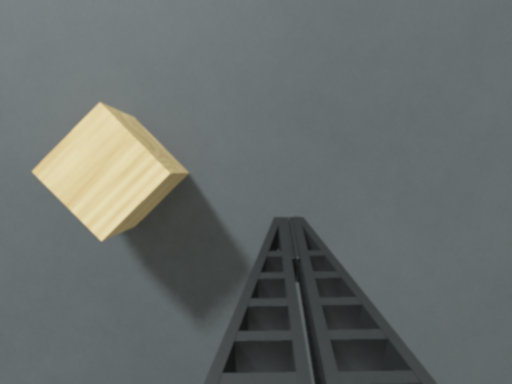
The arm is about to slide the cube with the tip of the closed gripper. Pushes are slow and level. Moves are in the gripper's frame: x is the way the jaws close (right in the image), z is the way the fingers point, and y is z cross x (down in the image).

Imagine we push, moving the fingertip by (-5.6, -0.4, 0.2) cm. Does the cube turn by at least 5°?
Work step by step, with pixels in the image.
The push goes from (288, 228) to (127, 217).
In the image, it goes mostly left.
The center of mass is at (119, 172).
The push's line passes below the center of mass.
Pushing left, below the center of mass, turns it clockwise.
Answer: Yes.
